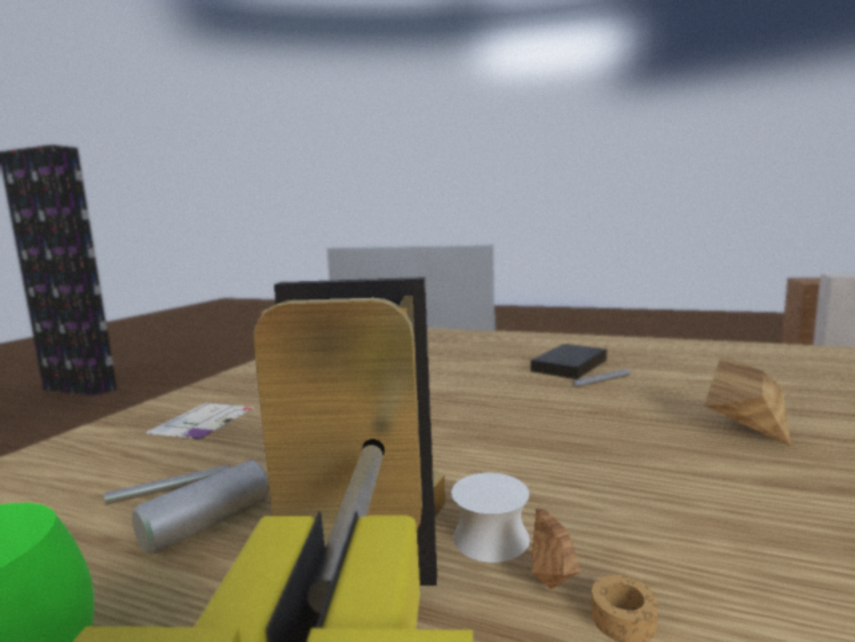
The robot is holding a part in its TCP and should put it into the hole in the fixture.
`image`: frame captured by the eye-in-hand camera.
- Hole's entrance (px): [373, 449]
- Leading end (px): [371, 455]
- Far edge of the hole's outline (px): [369, 460]
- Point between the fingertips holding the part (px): [342, 553]
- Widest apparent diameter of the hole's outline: 24 px
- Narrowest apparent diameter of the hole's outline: 22 px
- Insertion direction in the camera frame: [0.02, -0.19, 0.98]
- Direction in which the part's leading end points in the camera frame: [0.00, -0.12, 0.99]
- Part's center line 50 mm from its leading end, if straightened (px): [335, 563]
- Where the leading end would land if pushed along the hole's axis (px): [376, 440]
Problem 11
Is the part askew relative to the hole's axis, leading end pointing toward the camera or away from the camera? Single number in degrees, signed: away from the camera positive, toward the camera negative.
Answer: 4
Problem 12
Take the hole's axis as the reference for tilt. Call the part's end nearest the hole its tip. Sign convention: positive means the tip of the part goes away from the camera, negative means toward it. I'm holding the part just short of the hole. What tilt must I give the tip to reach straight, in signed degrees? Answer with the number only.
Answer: -4
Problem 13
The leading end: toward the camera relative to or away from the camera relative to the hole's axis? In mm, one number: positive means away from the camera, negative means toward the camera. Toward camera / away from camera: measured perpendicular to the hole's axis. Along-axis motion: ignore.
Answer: -3.8
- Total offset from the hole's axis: 3.8 mm
